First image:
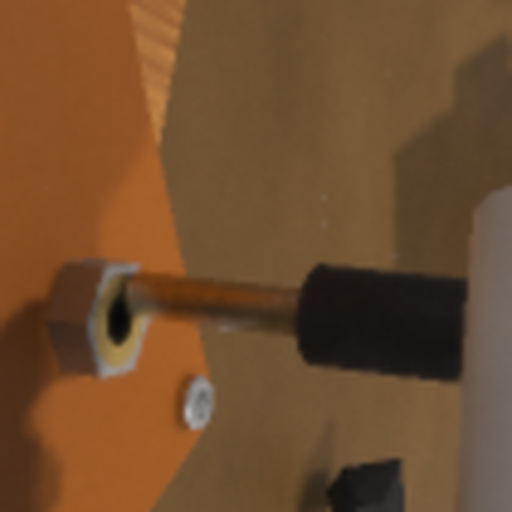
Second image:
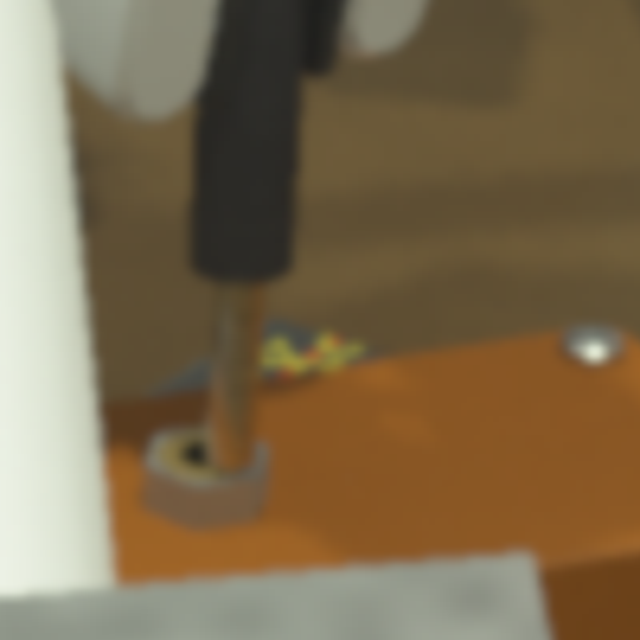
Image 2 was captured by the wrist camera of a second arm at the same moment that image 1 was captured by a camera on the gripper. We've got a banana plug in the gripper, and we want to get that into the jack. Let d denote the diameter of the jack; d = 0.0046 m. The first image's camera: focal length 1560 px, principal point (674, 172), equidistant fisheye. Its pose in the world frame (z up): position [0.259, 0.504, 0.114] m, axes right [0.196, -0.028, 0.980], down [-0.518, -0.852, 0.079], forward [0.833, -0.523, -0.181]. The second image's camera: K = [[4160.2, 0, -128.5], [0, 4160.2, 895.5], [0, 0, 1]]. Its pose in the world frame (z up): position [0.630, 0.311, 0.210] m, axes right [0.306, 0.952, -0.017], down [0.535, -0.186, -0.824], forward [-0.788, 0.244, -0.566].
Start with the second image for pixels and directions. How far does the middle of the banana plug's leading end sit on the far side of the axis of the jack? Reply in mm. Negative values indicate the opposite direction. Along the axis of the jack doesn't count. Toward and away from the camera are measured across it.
-1.8
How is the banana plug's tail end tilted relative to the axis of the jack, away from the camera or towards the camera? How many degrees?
away, 1.1 degrees
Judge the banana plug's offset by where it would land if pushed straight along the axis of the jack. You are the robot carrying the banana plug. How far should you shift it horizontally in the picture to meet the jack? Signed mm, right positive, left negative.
-2.0 mm
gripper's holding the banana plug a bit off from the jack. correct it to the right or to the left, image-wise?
to the left
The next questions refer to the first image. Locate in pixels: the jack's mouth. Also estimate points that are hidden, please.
(119, 319)
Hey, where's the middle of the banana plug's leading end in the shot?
(131, 292)
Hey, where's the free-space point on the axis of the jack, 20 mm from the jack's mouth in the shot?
(330, 347)
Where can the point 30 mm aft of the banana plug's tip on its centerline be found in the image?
(453, 330)
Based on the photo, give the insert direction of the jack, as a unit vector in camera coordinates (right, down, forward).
[-0.98, -0.08, 0.18]
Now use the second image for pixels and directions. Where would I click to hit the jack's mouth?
(206, 455)
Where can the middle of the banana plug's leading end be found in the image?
(231, 465)
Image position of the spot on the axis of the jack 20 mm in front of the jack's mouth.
(214, 233)
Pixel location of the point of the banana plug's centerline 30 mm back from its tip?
(247, 122)
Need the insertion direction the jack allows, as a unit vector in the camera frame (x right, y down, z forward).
[0.02, 0.82, 0.57]
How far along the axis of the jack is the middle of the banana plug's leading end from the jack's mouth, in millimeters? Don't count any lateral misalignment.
0.2 mm
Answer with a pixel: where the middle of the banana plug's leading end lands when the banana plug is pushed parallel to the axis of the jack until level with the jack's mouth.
(230, 466)
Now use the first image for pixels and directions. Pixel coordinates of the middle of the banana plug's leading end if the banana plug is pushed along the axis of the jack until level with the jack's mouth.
(129, 292)
